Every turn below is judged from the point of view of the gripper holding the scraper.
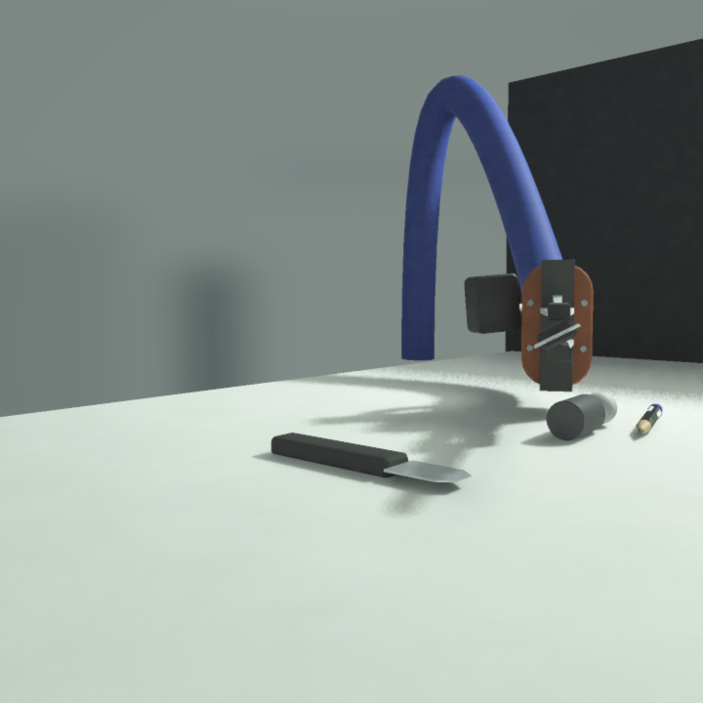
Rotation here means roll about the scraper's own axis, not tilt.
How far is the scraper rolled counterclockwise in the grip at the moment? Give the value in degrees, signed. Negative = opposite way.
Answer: -28

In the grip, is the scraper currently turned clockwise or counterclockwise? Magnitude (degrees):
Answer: clockwise, 28°
